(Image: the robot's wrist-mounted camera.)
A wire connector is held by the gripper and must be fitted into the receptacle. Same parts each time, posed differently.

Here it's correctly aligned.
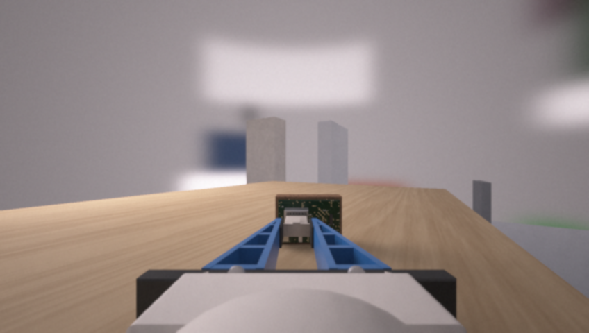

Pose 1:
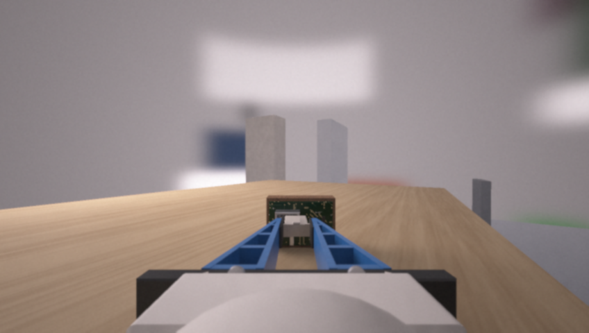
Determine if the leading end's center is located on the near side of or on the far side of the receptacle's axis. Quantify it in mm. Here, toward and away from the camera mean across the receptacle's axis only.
Near side, 1.2 mm
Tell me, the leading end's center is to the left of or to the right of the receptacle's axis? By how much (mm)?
Right, 6.2 mm
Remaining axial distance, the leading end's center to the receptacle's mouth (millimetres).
Can't tell exactly at this size: probably 0 to 17 mm. A closer look would help.

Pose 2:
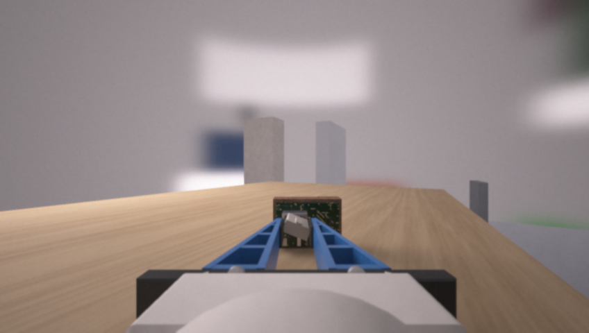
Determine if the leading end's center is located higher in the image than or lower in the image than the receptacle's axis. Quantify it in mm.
Higher, 1.3 mm
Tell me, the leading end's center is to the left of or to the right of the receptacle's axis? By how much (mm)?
Right, 1.3 mm
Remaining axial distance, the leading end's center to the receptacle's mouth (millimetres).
Can't tell exactly from nearly end-on: probably 0 to 18 mm. A side view would help.

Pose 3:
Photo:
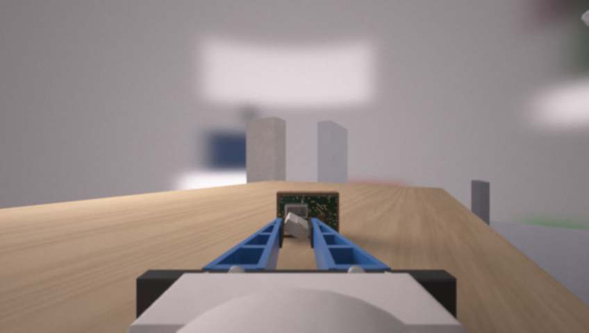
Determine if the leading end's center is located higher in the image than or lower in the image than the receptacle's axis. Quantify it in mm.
Lower, 1.7 mm
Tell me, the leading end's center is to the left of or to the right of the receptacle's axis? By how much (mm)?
0.0 mm
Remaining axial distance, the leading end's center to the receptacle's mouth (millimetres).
Can't tell exactly from nearly end-on: probably 17 to 36 mm. A side view would help.

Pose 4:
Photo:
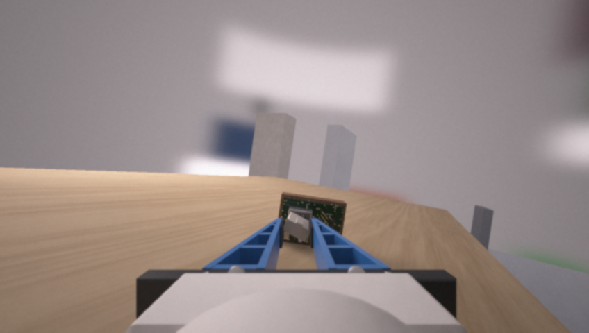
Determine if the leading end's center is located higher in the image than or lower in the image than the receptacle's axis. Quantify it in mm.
Higher, 1.0 mm
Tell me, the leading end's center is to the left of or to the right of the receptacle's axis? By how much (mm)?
Left, 1.4 mm
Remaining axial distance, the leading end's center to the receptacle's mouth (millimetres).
Can't tell exactly from nearly end-on: probably 8 to 27 mm. A side view would help.

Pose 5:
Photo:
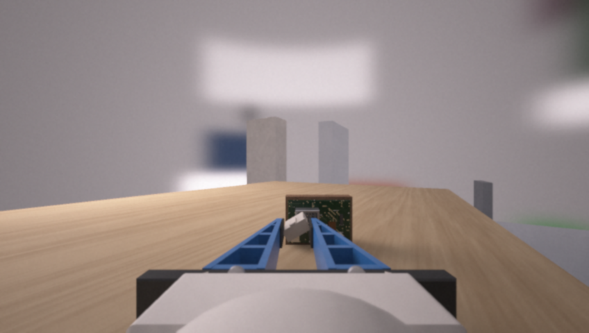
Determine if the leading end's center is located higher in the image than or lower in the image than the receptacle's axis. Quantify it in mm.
Higher, 0.1 mm
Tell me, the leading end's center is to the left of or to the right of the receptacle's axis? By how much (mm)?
Left, 8.8 mm
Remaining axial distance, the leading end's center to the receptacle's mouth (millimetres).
Can't tell exactly from nearly end-on: probably 5 to 23 mm. A side view would help.

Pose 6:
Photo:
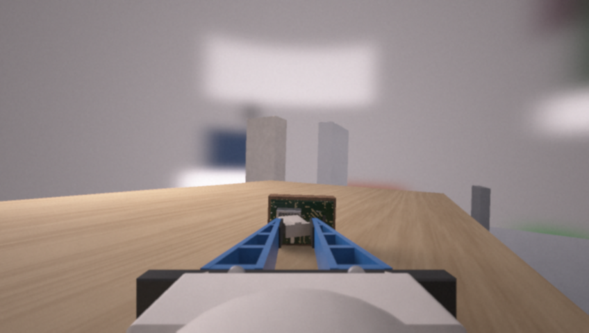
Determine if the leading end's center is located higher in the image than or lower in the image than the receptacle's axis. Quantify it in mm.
Lower, 0.1 mm
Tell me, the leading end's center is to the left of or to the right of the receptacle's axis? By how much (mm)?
0.0 mm
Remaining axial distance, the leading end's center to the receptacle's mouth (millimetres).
Can't tell exactly from nearly end-on: probably 3 to 21 mm. A side view would help.

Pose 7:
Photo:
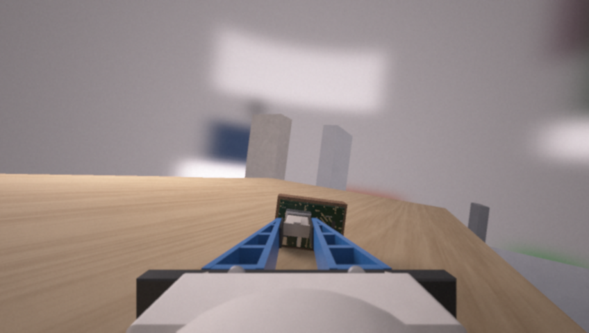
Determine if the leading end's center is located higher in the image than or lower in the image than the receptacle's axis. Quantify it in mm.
0.0 mm
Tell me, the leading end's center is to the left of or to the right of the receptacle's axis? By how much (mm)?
Left, 0.3 mm
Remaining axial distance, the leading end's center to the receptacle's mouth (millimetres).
Can't tell exactly from nearly end-on: probably 0 to 14 mm. A side view would help.
